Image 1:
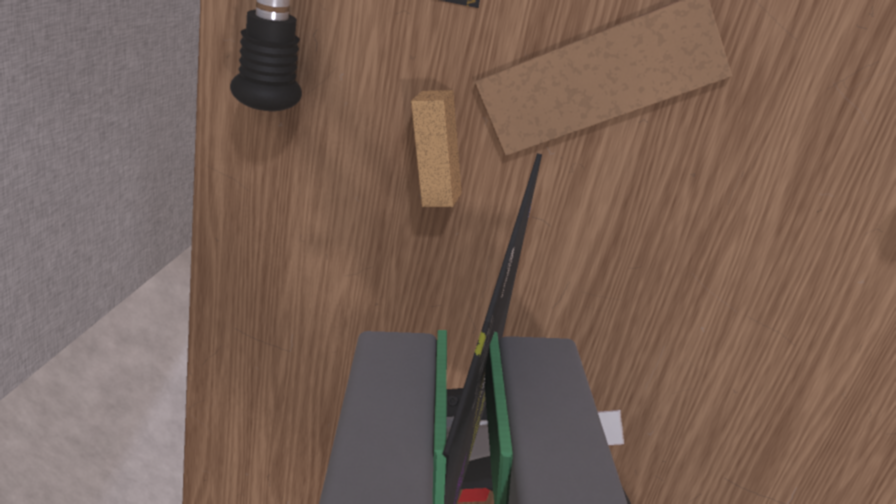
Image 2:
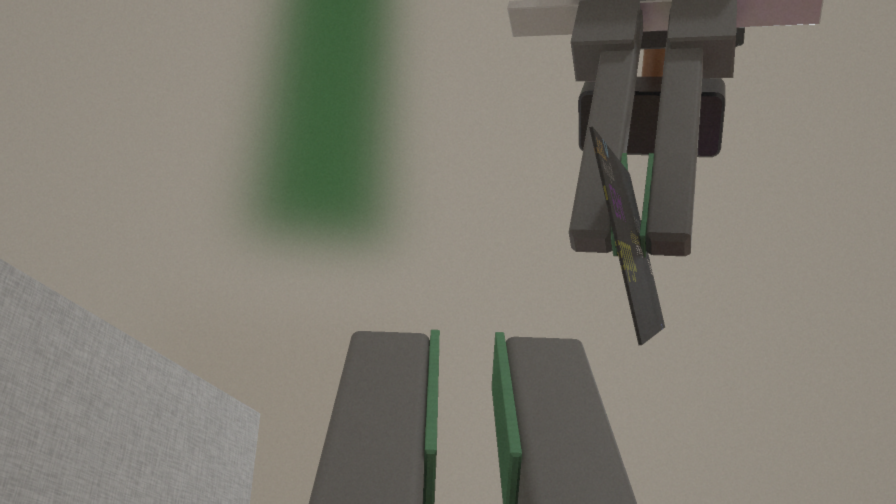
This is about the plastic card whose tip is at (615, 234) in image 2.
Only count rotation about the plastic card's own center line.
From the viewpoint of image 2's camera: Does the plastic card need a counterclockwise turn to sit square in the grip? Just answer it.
No
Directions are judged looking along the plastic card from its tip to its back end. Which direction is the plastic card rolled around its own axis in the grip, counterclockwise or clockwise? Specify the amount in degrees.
Counterclockwise, 15.4°
